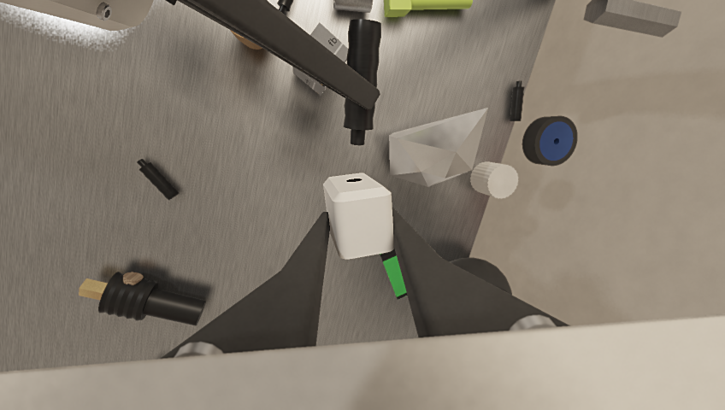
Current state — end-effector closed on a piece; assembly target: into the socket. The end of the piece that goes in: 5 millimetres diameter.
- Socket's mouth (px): (354, 180)
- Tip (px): (357, 144)
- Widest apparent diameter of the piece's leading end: 14 px
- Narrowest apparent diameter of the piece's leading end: 3 px
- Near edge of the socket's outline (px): (354, 181)
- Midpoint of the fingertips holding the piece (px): (370, 100)
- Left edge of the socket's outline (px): (346, 181)
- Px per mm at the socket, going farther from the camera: 0.6
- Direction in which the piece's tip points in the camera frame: [-0.07, 0.93, 0.37]
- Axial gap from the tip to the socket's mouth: 11.4 mm
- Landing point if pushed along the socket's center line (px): (360, 176)
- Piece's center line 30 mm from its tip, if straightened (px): (348, 49)

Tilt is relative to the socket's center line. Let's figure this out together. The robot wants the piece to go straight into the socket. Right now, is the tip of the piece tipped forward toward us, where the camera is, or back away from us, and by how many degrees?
Back away from us, 6 degrees.

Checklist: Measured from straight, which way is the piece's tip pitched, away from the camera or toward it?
The tip is pitched 6° away from the camera.

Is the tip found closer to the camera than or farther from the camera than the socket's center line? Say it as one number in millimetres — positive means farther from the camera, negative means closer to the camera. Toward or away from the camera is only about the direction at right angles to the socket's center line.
6.1

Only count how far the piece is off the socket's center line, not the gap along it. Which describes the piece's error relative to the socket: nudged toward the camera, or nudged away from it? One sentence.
It's nudged away from the camera.

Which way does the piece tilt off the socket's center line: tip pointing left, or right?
Left
